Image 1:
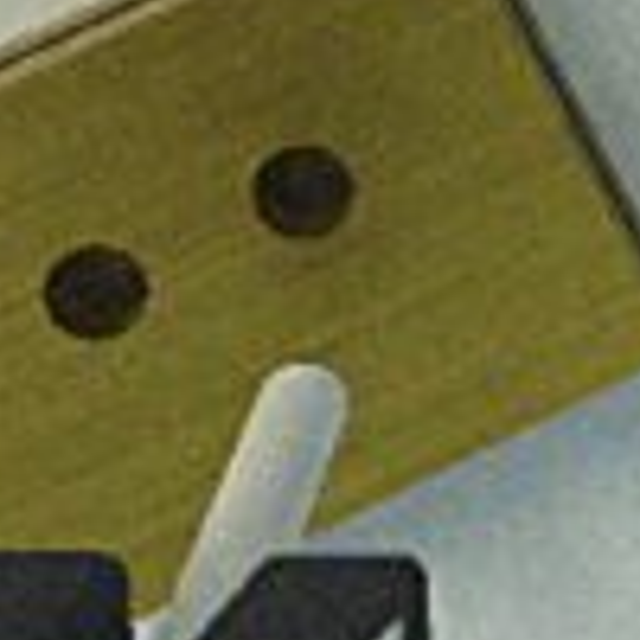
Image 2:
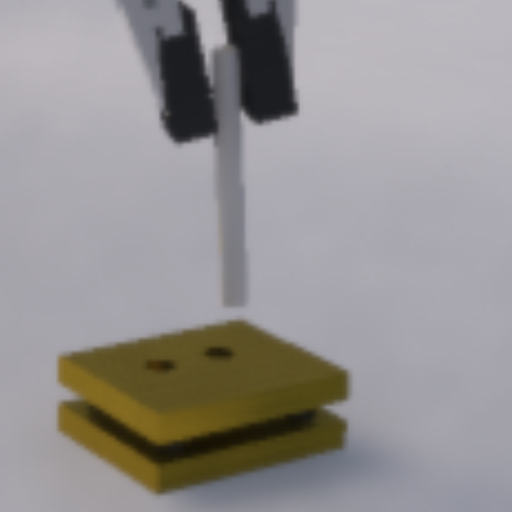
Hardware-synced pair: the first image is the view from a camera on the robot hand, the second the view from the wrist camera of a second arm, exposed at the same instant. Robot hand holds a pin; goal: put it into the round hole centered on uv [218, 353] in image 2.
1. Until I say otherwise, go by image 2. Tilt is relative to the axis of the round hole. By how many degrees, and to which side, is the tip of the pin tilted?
4.3° to the right
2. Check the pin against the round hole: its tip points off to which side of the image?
Right
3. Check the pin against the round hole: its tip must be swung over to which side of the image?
Left
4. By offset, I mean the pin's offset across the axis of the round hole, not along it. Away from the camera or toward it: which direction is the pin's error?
Toward the camera.
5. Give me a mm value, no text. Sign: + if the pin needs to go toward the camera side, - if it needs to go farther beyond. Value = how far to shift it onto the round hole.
-7.5
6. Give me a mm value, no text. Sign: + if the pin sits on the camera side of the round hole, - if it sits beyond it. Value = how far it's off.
7.5
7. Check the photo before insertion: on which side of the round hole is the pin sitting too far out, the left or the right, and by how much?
The right, 2.2 mm
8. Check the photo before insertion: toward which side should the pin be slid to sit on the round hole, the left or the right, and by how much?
The left, 2.2 mm
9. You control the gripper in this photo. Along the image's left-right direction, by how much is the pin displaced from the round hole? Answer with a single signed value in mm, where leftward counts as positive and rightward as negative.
-2.2 mm
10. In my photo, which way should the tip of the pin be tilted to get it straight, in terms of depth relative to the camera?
Toward the camera
